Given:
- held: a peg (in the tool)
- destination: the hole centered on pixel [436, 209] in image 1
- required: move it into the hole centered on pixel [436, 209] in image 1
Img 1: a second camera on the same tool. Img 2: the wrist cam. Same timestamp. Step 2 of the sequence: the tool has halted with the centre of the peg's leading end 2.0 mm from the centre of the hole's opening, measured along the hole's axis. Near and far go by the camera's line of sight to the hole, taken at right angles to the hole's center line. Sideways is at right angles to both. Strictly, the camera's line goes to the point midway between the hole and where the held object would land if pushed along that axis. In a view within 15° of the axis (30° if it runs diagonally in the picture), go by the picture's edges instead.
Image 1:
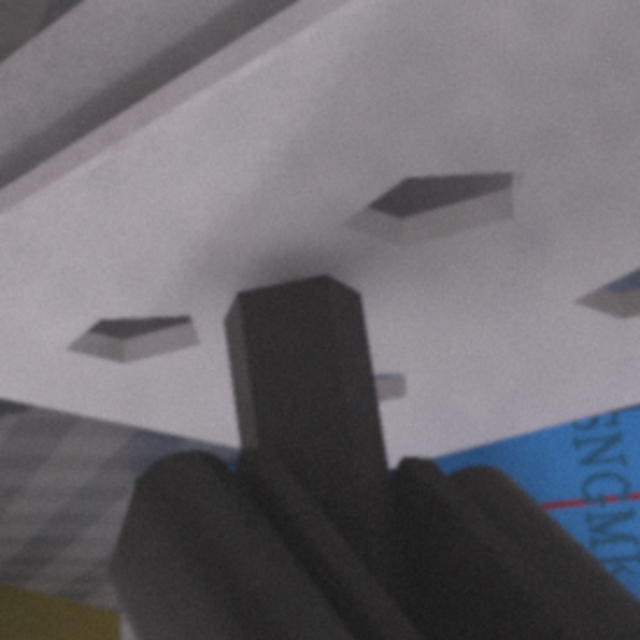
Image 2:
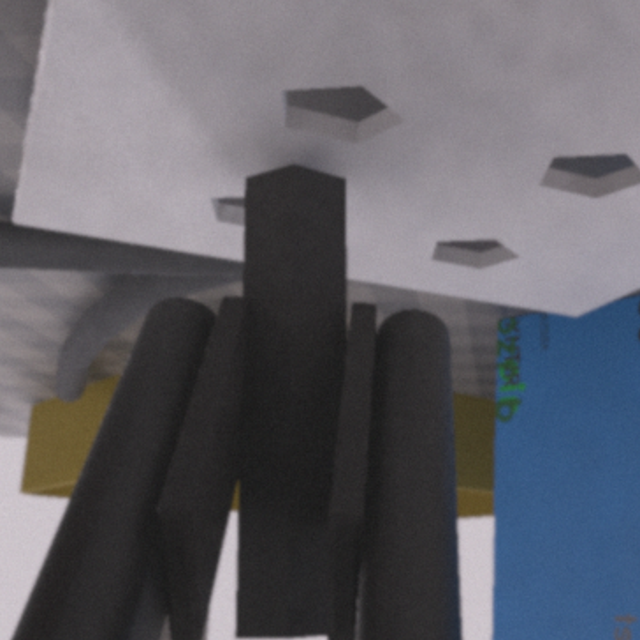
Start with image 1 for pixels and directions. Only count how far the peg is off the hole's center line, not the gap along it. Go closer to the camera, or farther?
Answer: Closer.

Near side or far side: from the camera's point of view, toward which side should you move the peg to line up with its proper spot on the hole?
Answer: Near side

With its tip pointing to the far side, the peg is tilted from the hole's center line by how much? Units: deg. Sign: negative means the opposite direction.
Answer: -2.7

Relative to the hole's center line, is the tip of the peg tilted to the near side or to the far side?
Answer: near side

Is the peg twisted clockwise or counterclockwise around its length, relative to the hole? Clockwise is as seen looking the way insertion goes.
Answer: counterclockwise

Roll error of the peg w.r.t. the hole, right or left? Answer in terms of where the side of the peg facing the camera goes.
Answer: left

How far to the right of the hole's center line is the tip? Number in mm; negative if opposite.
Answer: -9.8

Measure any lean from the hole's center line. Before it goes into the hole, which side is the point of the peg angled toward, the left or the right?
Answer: It's angled toward the left.
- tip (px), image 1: [288, 300]
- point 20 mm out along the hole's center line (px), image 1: [476, 503]
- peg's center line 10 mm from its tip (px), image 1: [307, 432]
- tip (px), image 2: [297, 184]
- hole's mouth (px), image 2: [338, 114]
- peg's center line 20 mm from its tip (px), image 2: [295, 389]
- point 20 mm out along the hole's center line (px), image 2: [324, 338]
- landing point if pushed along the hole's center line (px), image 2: [298, 164]
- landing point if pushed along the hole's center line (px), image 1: [285, 274]
